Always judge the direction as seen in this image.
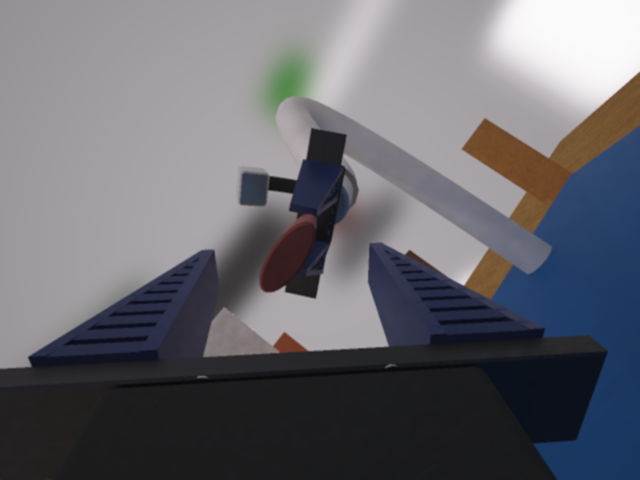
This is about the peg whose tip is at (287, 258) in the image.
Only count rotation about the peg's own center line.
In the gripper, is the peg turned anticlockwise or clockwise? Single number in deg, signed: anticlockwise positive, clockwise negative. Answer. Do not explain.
-25
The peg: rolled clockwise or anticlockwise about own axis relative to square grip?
clockwise
